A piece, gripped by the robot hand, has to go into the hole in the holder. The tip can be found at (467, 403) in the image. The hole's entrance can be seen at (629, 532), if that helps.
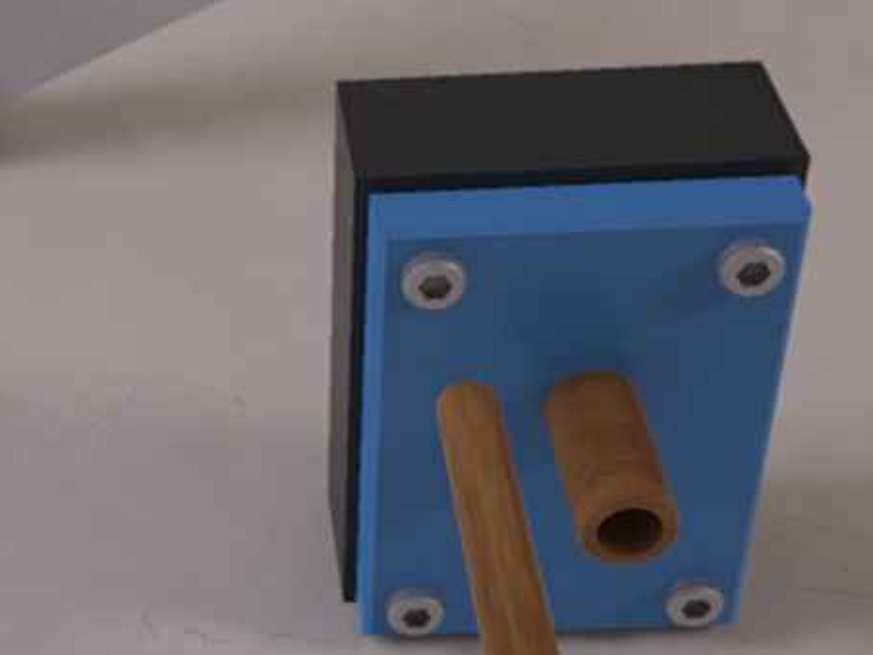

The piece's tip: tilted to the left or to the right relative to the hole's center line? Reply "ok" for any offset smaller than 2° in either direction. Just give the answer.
ok

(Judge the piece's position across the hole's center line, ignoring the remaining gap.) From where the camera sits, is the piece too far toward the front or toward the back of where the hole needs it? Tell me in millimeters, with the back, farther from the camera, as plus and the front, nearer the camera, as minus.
-31 mm

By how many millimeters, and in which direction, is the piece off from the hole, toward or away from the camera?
31 mm toward the camera

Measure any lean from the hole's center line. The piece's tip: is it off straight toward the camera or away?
Away, by 5.0°.
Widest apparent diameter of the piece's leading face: 53 px
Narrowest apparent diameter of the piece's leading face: 42 px
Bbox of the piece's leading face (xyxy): [441, 382, 493, 424]
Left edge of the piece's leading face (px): (441, 409)
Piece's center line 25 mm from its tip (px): (512, 612)
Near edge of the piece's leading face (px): (461, 383)
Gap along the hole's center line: 11 mm
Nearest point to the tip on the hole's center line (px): (657, 621)
